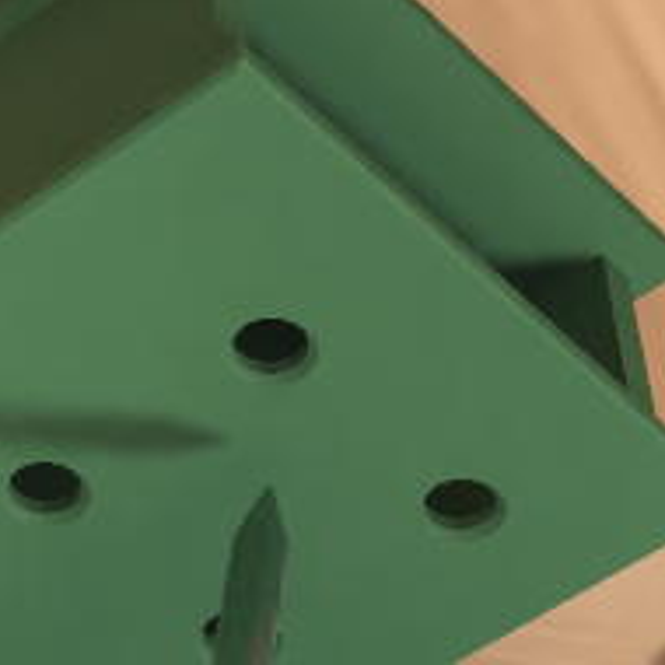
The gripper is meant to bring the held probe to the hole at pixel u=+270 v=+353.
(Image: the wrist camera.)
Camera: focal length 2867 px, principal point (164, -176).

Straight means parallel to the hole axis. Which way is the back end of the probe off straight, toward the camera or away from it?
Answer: Toward the camera, by 7°.

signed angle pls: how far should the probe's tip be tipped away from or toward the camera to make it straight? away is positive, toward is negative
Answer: -7°

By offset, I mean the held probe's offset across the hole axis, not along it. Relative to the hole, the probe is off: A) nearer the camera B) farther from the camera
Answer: B

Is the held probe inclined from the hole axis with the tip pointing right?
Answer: Yes

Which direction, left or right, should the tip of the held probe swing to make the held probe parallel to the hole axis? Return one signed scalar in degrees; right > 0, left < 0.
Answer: -8

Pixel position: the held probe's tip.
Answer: (269, 488)

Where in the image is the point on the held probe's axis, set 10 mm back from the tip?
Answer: (250, 608)

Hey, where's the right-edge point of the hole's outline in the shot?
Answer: (309, 351)

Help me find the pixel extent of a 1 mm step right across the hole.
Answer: 17.1

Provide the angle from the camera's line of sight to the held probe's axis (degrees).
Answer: 41°

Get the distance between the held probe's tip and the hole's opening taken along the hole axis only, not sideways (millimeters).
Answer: 4.1 mm

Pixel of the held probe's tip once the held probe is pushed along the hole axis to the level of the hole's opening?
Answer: (266, 437)

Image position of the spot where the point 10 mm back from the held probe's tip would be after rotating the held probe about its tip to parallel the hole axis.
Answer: (275, 624)
